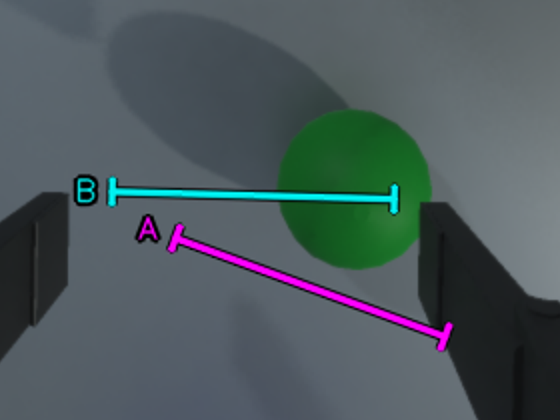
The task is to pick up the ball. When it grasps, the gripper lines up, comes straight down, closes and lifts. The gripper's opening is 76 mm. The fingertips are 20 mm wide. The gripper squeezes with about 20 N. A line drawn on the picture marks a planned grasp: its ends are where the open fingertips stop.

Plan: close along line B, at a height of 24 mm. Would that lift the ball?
No.
